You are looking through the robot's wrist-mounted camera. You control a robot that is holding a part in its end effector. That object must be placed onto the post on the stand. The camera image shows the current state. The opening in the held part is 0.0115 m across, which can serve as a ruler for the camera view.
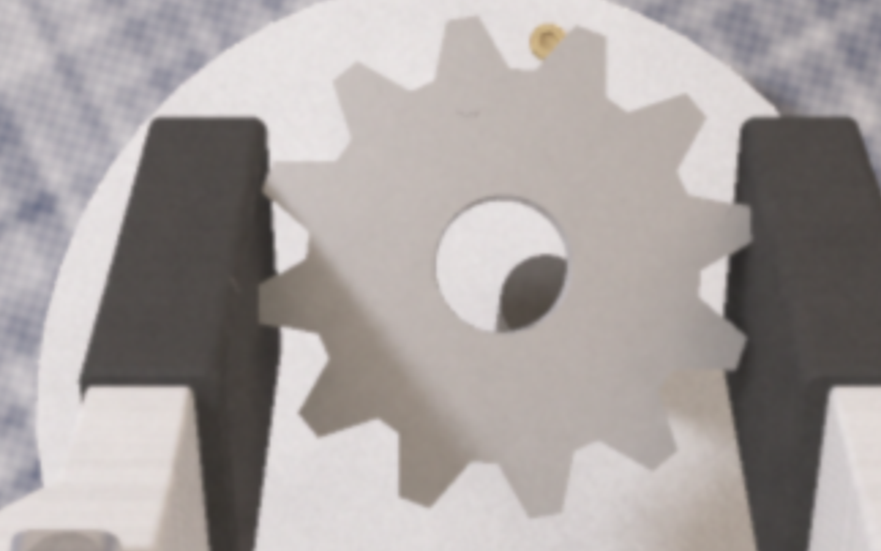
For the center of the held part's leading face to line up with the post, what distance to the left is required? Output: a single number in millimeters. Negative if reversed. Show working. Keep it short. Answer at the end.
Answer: Lower end at (501, 266), post at (546, 300)
Gap along the axis ≈ 31.0 mm
Pushed straight on, it lands at (496, 299)
Its miss has a component of 49.2 px to the left
Scale that way ≈ 9.63 px/mm
Offset = 49.2 / 9.63 = 5.1 mm
Answer: -5.1

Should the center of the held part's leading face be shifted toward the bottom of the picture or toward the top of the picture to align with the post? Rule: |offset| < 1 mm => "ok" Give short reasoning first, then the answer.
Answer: Lower end at (501, 266), post at (546, 300)
Gap along the axis ≈ 31.0 mm
Pushed straight on, it lands at (496, 299)
Its miss has a component of 0.6 px toward the top of the picture
Scale that way ≈ 9.62 px/mm
Offset = 0.6 / 9.62 = 0.1 mm
Answer: ok

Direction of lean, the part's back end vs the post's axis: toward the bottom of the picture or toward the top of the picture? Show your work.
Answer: Lower end at (501, 266)
10 mm back along its center line: (503, 264)
If it were straight, that would be at (503, 253)
The difference has a component of 11.3 px toward the bottom of the picture
At about 12.1 px/mm, that's 11.3 / 12.1 = 0.9 mm
Its back end leans asin(0.9 / 10) = 5° that way, so its lower end points toward the top of the picture
Answer: Down

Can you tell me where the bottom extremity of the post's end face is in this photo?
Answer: (546, 346)

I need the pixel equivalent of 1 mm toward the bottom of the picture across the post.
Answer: 9.6

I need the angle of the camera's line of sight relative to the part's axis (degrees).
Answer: 1°
